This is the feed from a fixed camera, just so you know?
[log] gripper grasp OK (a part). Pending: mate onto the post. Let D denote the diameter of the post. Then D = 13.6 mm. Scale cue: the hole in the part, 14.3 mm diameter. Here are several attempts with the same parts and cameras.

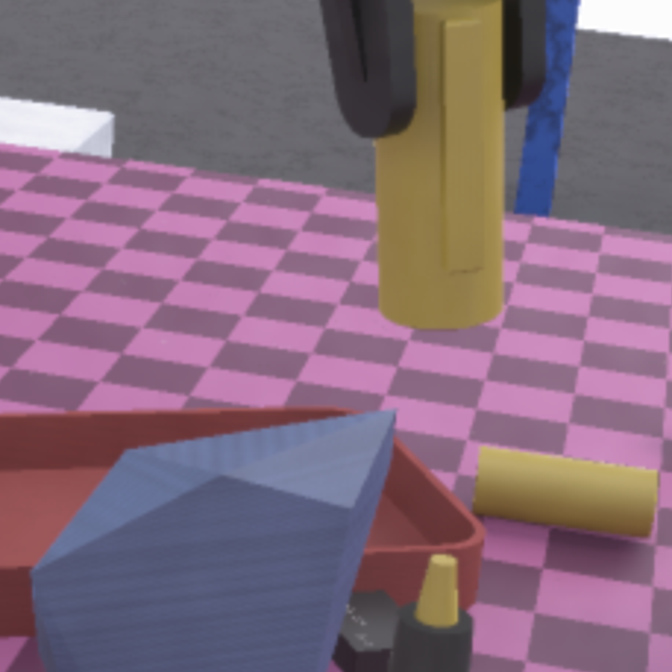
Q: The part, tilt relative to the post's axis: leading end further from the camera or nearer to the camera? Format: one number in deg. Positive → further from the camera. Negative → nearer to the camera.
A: 2.9

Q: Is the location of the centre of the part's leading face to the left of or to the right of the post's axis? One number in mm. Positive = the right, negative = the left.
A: -5

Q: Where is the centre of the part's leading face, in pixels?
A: [440, 309]

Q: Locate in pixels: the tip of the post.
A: [443, 560]

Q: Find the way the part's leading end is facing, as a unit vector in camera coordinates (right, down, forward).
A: [0.06, 0.93, 0.35]

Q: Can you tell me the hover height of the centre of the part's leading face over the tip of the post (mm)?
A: 46 mm

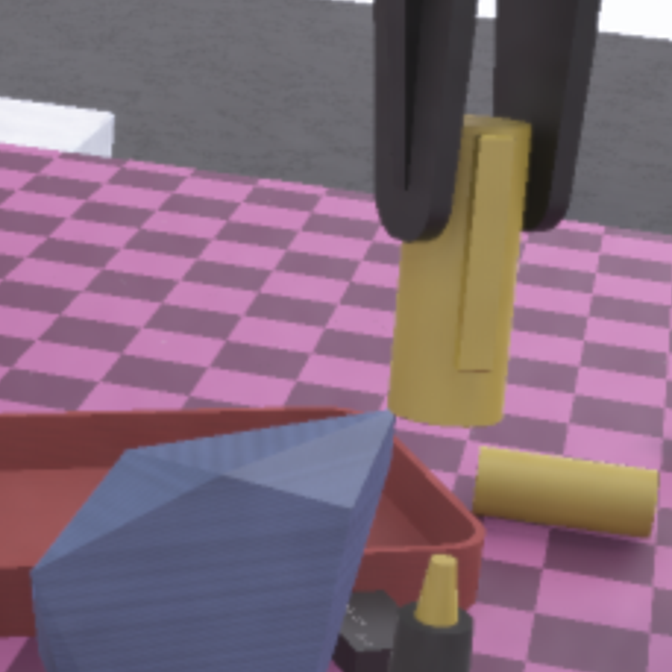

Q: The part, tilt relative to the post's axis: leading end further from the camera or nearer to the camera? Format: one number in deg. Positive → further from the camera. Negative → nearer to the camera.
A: -7.2

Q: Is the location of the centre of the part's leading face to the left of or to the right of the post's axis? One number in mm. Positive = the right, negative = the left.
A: -3

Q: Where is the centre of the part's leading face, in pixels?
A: [444, 414]

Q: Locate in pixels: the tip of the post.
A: [443, 560]

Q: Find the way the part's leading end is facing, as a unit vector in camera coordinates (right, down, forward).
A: [-0.06, 0.98, 0.20]

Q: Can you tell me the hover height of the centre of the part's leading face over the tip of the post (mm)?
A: 23 mm
